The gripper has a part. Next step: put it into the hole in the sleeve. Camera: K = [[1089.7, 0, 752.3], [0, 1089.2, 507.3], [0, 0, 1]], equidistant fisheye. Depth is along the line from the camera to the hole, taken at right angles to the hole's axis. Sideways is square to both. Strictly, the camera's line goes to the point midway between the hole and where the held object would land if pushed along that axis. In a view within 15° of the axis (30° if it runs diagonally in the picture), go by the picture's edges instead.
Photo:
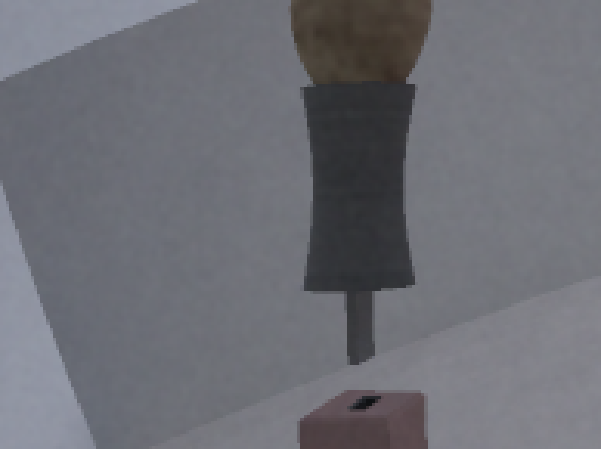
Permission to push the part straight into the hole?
Yes. It's lined up and straight, so guide it straight in.
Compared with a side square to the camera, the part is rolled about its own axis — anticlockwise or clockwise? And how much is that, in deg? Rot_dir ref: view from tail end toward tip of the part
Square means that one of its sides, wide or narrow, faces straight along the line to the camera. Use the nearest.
Can't tell exactly from this view: somewhere between 29° clockwise and 0°. A closer look or another angle would help.
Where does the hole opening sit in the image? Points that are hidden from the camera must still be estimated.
(364, 403)
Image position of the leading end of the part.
(361, 360)
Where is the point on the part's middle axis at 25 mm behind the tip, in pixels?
(360, 37)
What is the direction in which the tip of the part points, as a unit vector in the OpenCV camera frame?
[-0.04, 0.95, 0.30]
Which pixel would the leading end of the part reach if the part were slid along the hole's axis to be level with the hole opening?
(363, 403)
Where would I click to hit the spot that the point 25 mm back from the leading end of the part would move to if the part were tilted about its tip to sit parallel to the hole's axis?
(361, 37)
